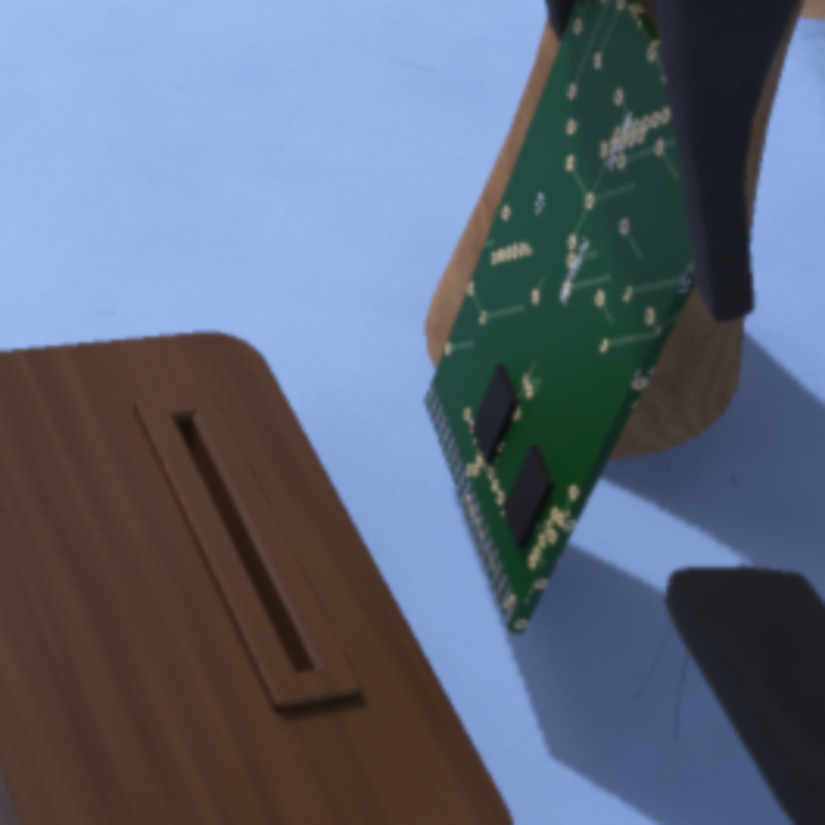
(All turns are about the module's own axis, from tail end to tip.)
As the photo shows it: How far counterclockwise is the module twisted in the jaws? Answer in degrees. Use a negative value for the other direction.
0.0
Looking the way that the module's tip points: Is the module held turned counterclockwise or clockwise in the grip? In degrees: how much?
0.0 degrees
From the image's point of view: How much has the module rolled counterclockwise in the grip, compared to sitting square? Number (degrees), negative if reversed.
0.0
